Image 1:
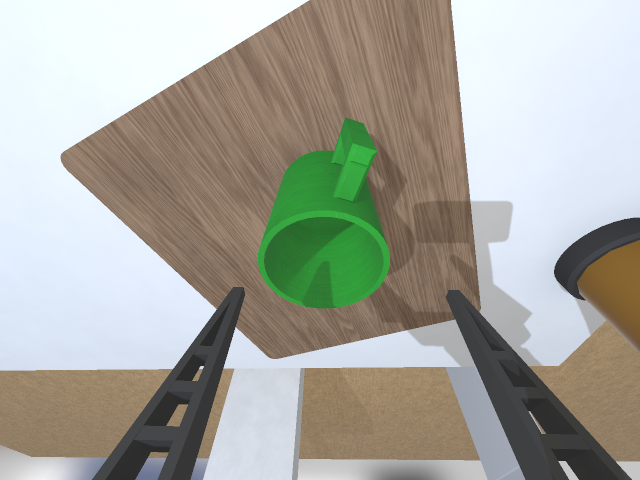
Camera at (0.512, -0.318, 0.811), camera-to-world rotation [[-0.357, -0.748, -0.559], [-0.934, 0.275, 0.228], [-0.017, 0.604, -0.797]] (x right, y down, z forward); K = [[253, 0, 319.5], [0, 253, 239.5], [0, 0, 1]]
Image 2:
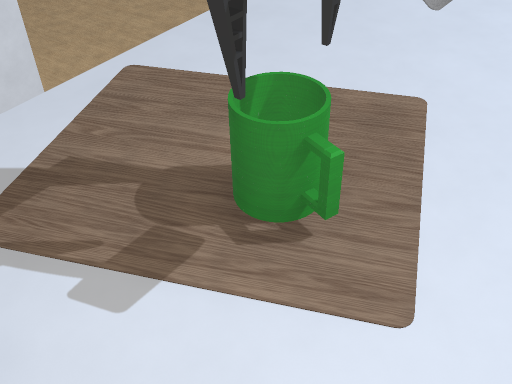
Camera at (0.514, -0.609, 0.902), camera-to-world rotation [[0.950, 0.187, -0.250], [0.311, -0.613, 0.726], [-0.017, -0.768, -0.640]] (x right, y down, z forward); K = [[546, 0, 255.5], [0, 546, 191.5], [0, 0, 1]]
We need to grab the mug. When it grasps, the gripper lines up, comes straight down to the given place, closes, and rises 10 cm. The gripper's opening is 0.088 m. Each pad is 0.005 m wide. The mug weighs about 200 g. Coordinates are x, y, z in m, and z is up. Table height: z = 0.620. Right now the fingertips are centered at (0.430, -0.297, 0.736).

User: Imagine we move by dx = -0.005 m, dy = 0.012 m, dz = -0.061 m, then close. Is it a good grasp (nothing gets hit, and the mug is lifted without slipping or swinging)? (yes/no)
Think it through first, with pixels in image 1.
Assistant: Open fingertips: (255, 228) and (391, 229)
Their height above the table: 0.056 m
Way in: clear.
The fingers overlap it by 0.032 m from their tips.
Width at the pads: 0.071 m
Once gripped, the pads press on it head-on.
Weight: about 200 g
Center of mass: (326, 211), 0.005 m horizontally from the middle of where it's gripped
The pads can hold that.
Answer: yes
